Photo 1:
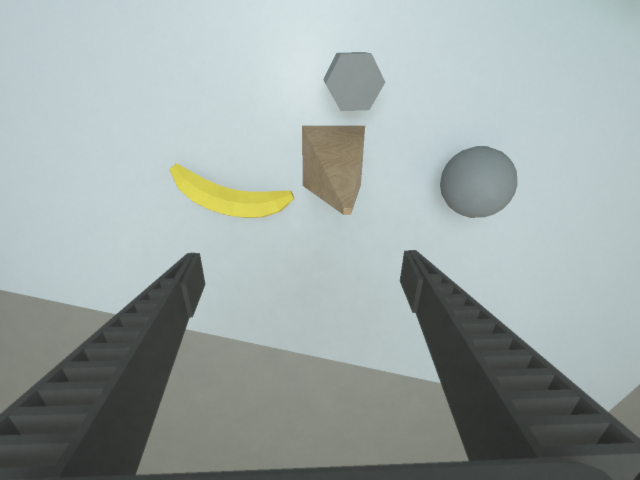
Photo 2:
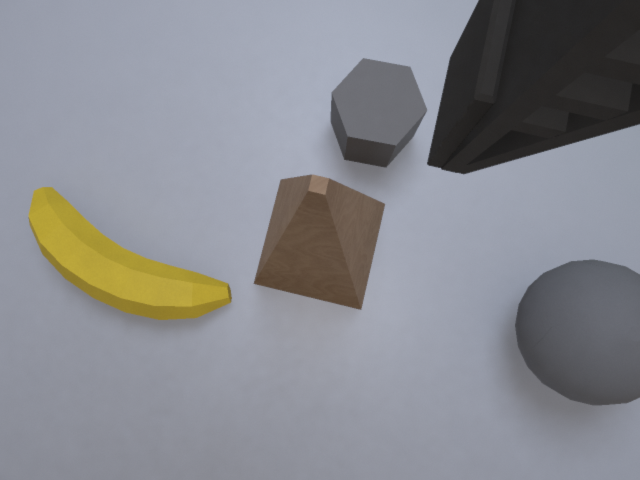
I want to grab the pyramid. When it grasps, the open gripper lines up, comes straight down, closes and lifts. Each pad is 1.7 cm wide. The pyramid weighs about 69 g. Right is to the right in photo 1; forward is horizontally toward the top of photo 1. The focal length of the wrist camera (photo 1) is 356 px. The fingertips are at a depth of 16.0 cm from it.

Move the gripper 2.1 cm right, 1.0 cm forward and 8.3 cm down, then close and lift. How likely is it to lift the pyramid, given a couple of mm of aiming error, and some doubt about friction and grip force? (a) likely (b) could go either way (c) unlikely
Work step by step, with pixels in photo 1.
Open fingertips: (264, 181) and (403, 181)
Their height above the table: 8.8 cm
Way in: clear.
The fingers overlap it by 2.4 cm from their tips.
Width at the pads: 1.5 cm
Once gripped, the pads press on it about 10° from head-on.
Weight: about 69 g
Center of mass: (335, 168), 0.5 cm horizontally from the middle of where it's gripped
The pads can hold that.
Answer: a
